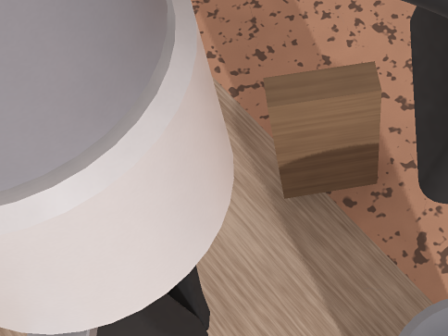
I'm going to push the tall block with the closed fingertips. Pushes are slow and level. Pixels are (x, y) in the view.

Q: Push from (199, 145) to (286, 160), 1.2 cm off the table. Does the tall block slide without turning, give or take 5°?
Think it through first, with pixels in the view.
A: In the view, it goes mostly right.
The center of mass is at (325, 135). Projected to the push's height, it's at (327, 167).
The push's line passes through the center of mass.
Pushing right, through the center of mass, slides it with almost no turn.
Answer: Yes.
